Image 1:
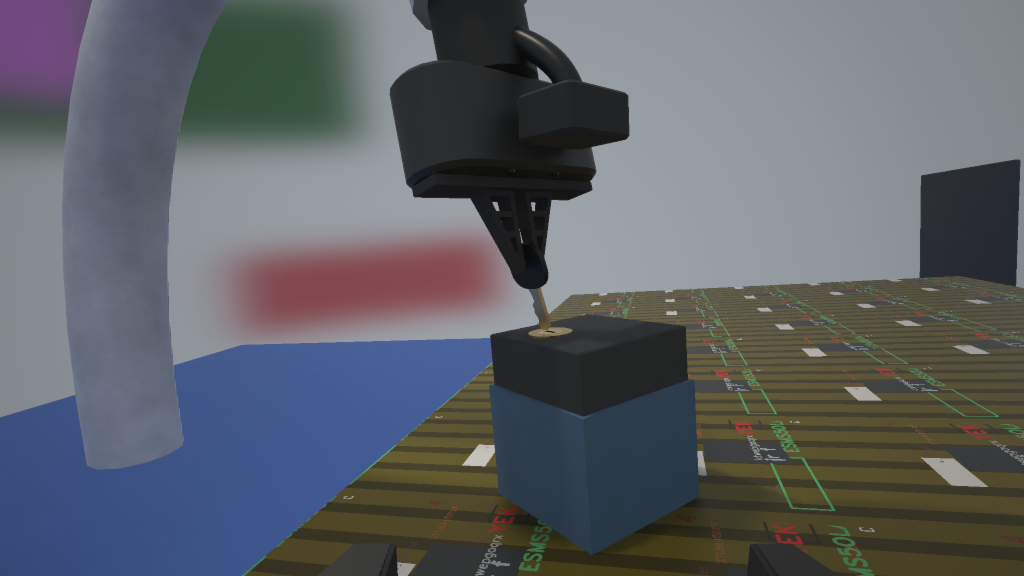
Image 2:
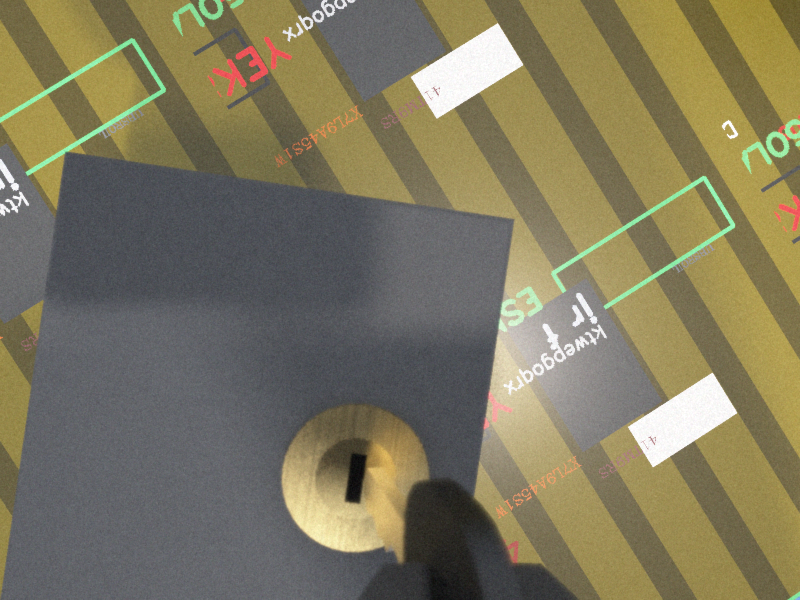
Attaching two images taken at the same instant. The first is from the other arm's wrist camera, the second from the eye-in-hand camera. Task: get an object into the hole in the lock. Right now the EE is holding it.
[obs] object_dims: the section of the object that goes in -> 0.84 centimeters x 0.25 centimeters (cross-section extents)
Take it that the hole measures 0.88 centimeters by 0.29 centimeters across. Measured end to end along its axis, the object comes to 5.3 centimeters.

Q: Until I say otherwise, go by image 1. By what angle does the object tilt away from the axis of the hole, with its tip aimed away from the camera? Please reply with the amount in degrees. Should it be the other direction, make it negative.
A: 9

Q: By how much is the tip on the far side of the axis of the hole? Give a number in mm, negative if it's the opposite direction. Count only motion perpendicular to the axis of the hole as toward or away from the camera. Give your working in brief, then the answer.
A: Image 1: tip at [546, 329], hole at [550, 331]
Image 2: tip at [370, 485], hole at [355, 478]
Let g be the gap along the axis, d the offset away from image 1's camera, and s the offset to the right in image 1
s ≈ -2.4 mm
In image 1 it looks 1.7 mm out along the axis: 0.98 g + 0.19 d = 1.7
In image 2 it looks 0.9 mm out along the axis: 0.31 g + 0.75 d - 0.58 s = 0.9
Solving: g = 2.0 mm, d = -1.5 mm
Answer: -1.5

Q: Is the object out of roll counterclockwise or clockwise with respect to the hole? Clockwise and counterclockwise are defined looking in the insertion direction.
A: counterclockwise

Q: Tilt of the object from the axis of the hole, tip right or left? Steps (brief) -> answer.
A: Tip at [546, 329]
30 mm back along its center line: [532, 281]
If it were straight, that would be at [542, 278]
The difference has a component of 10.2 px left
At about 1.74 px/mm, that's 10.2 / 1.74 = 5.9 mm
Its rear end leans asin(5.9 / 30) = 11° that way, so its tip points right
Answer: right

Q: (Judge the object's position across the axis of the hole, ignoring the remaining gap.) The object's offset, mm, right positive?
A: -2.4 mm

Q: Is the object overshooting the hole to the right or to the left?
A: left
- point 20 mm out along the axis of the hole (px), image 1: [547, 298]
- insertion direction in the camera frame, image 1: [0.08, 0.99, 0.12]
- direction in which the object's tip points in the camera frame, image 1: [0.28, 0.93, 0.25]
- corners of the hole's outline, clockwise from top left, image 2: [351, 452], [367, 454], [360, 504], [344, 502]
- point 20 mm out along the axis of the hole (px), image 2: [349, 523]
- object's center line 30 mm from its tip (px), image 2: [425, 572]
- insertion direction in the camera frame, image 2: [-0.03, -0.01, 1.00]
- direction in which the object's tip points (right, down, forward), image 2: [-0.27, -0.04, 0.96]
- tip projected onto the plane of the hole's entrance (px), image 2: [370, 482]
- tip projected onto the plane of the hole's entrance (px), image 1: [546, 332]
